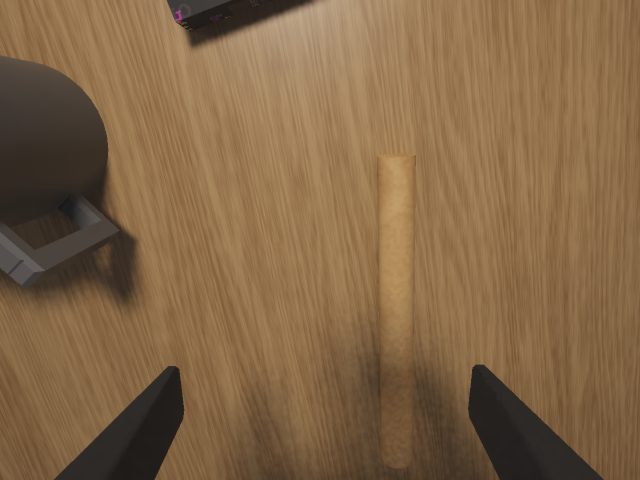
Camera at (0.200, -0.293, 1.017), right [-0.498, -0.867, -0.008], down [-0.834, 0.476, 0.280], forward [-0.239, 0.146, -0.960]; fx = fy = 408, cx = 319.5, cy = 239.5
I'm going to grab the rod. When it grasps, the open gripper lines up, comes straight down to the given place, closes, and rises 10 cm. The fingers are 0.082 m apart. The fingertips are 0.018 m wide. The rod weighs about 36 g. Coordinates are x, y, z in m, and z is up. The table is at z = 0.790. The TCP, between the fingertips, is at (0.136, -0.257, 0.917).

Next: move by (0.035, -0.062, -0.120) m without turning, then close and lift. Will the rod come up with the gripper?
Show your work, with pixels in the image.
Open fingertips: (315, 146) and (472, 144)
Their height above the table: 0.007 m
Way in: clear.
The fingers overlap it by 0.013 m from their tips.
Width at the pads: 0.019 m
Once gripped, the pads press on it head-on.
Weight: about 36 g
Center of mass: (396, 322), 0.096 m horizontally from the middle of where it's gripped
The pads can hold that.
Answer: Yes.

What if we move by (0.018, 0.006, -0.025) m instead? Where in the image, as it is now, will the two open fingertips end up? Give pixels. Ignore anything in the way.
(160, 312) and (405, 310)

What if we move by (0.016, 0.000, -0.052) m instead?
(201, 277) and (408, 275)
